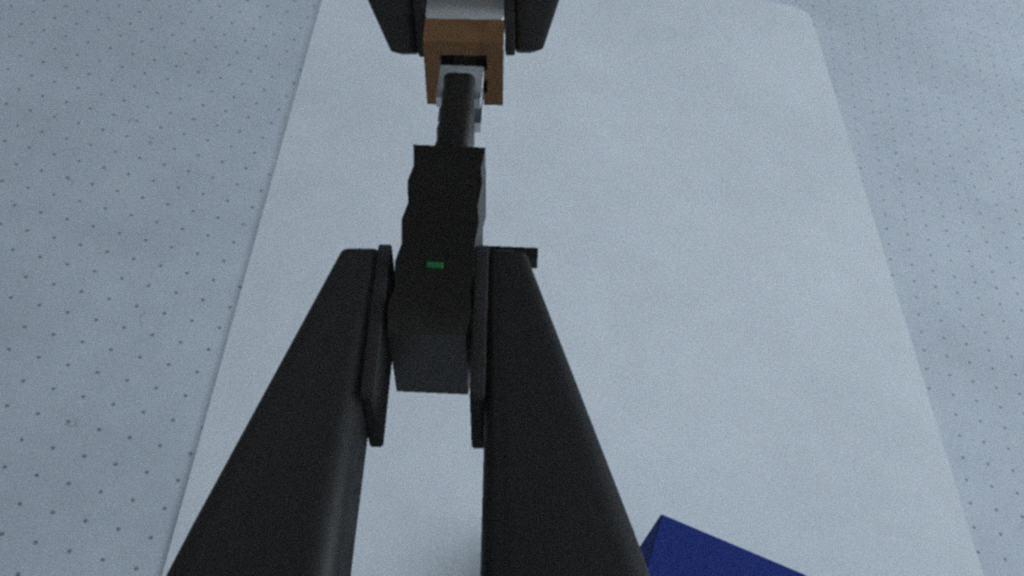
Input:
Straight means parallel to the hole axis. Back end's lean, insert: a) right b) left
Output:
b
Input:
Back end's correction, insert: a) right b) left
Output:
a
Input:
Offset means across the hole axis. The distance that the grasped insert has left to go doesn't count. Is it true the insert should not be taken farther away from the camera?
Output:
No
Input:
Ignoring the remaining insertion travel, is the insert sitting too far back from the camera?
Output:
No.
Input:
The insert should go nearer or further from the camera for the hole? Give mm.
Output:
Further, 3.9 mm.
